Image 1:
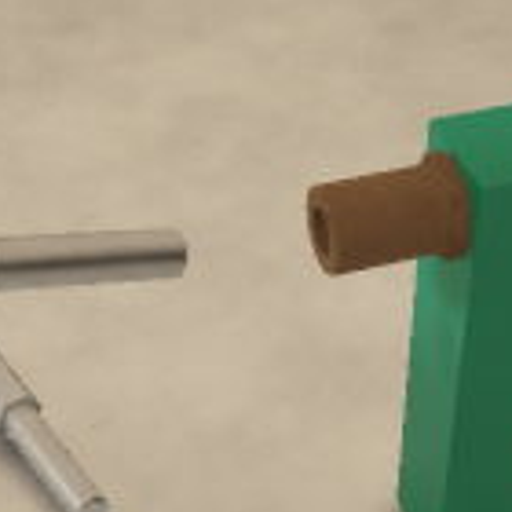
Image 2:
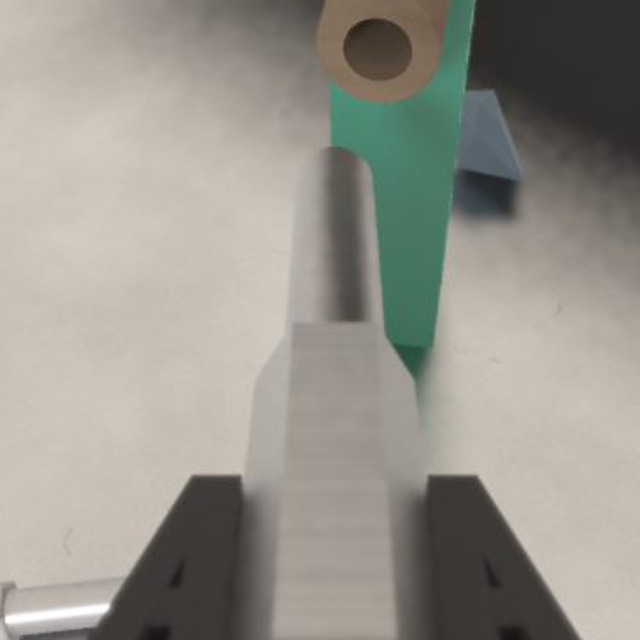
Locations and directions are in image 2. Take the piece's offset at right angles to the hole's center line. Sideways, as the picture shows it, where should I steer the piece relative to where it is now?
Further right
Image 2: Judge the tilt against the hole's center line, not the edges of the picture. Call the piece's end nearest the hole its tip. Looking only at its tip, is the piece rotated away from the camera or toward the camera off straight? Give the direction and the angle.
Away from the camera, 18°
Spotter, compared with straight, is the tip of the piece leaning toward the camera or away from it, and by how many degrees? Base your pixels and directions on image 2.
Away from the camera, 18°
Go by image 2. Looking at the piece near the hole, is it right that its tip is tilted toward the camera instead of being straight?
No
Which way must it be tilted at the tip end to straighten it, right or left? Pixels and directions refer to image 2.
right
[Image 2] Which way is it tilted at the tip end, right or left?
left
